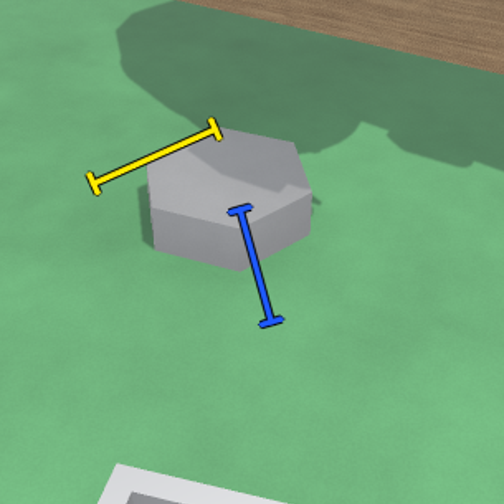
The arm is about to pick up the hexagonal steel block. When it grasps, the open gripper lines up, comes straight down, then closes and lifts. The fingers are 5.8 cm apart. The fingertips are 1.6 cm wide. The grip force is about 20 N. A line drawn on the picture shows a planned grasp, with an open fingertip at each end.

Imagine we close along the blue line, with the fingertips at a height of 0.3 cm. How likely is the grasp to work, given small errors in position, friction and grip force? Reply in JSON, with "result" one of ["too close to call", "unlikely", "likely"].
{"result": "unlikely"}
